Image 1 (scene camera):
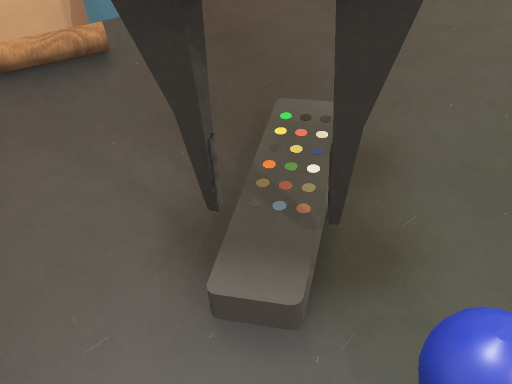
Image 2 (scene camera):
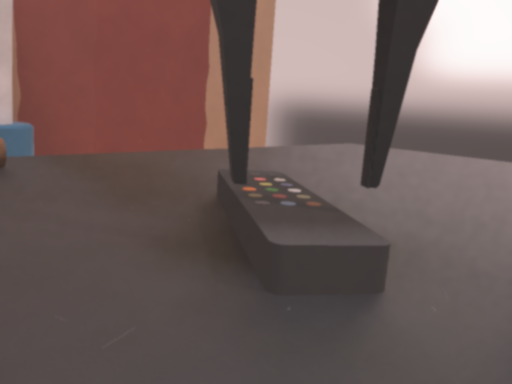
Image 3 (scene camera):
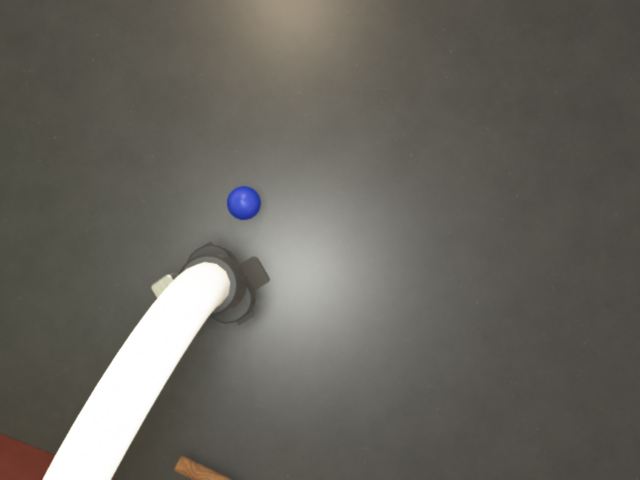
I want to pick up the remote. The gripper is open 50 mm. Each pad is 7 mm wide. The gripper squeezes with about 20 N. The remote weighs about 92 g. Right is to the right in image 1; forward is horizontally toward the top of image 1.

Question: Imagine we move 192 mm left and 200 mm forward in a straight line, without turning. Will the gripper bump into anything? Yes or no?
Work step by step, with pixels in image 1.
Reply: Path of the gripper's tip: (273, 213) to (3, 38)
Height above the table: 29 mm to 29 mm
Nothing is in the way.
Answer: No
